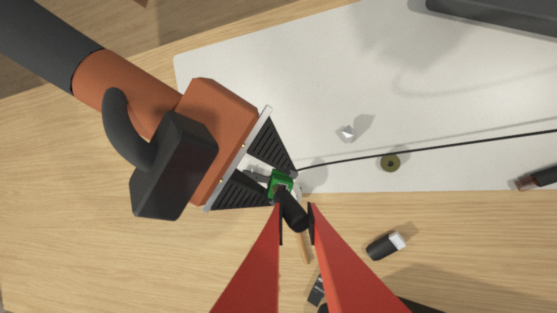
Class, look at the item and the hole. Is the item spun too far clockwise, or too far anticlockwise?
anticlockwise
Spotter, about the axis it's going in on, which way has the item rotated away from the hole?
Counterclockwise
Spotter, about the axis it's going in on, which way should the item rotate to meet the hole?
Clockwise
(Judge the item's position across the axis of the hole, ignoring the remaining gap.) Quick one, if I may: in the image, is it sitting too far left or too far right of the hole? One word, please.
left
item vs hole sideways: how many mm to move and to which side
3 mm, right
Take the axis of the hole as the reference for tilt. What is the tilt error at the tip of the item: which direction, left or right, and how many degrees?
Left, 14°
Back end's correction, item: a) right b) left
b
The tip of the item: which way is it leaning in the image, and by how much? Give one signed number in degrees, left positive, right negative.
14°
